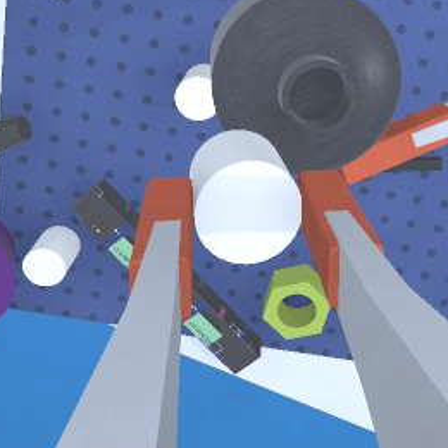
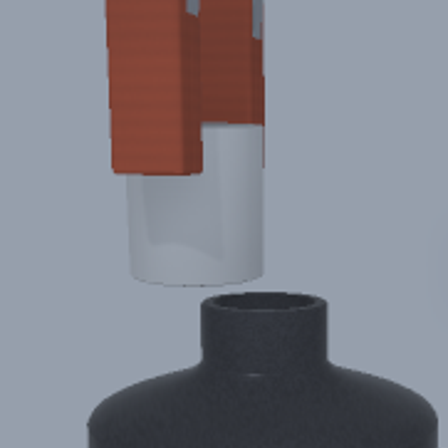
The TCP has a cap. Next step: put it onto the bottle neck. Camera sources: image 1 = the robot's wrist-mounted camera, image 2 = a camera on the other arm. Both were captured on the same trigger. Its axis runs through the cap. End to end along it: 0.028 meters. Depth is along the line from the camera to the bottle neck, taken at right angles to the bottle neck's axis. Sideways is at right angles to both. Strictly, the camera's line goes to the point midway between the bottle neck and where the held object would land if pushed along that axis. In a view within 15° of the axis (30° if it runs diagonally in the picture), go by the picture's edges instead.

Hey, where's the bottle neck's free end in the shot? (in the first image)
(320, 98)
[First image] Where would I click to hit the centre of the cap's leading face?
(236, 174)
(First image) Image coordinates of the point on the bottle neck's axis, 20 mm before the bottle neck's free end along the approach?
(334, 117)
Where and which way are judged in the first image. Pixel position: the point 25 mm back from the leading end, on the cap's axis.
(247, 208)
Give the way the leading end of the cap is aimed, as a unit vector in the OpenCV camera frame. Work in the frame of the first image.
[-0.22, -0.19, 0.96]
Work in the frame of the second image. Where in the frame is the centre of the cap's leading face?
(197, 273)
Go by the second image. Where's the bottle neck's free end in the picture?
(264, 301)
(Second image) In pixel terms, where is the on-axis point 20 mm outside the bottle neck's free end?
(263, 177)
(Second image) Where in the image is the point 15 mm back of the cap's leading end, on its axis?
(195, 195)
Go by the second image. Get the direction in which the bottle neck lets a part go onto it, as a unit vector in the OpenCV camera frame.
[-0.01, 0.98, 0.21]
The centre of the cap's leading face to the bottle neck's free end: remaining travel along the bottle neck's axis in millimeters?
0.9 mm
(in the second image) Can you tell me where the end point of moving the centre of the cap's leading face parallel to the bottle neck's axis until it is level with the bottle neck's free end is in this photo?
(198, 278)
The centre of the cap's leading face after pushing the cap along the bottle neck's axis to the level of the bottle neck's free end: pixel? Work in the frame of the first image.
(236, 173)
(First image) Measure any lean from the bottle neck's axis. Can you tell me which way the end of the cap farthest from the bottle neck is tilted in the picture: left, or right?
Right
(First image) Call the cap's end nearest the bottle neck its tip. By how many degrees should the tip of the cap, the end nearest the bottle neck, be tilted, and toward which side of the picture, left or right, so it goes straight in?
3° to the right
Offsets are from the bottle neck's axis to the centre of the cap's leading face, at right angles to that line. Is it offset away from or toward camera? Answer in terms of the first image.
Away
